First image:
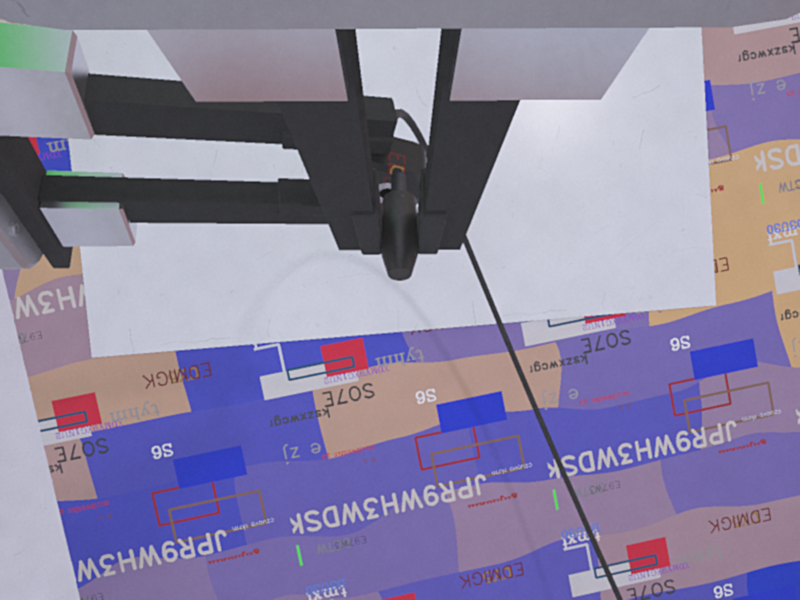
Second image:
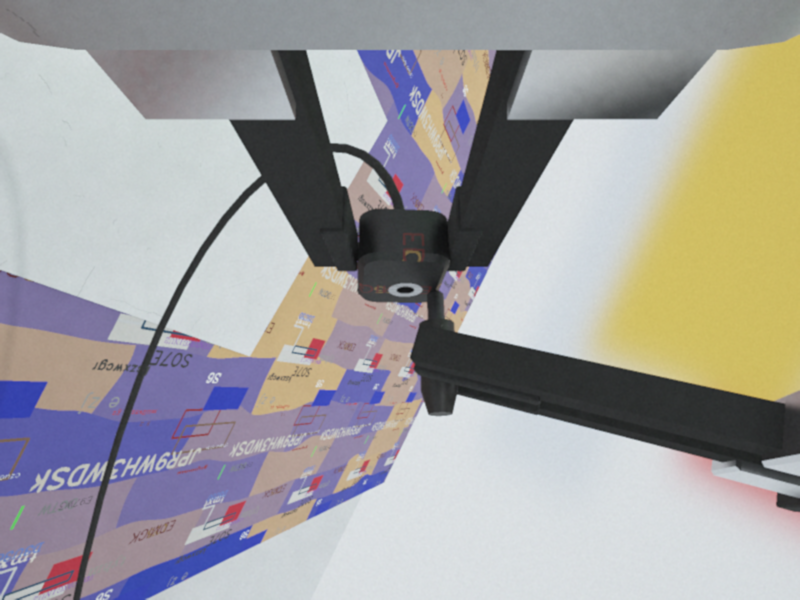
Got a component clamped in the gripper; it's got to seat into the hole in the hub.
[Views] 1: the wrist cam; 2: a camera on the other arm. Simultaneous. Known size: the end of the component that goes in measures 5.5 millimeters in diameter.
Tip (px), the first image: (399, 176)
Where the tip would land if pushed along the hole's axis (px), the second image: (435, 292)
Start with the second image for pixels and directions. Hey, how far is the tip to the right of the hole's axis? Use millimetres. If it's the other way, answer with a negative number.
10
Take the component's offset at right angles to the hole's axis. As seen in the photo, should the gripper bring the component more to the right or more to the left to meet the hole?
It should bring it more to the left.
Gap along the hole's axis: 0 mm
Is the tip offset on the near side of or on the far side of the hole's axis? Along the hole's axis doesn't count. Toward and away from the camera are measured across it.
Far side
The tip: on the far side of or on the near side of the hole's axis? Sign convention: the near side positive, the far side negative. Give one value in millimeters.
-2
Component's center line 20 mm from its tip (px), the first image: (399, 223)
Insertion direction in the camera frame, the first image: [-0.01, -0.88, 0.48]
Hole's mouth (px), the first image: (387, 193)
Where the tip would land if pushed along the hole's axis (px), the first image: (399, 175)
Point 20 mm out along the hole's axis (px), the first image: (386, 239)
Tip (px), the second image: (435, 292)
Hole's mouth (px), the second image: (405, 290)
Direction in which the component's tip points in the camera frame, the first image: [-0.01, -0.88, 0.48]
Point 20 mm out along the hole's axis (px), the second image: (406, 349)
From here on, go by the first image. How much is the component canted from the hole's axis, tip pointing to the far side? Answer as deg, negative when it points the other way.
0
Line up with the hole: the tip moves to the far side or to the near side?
Far side
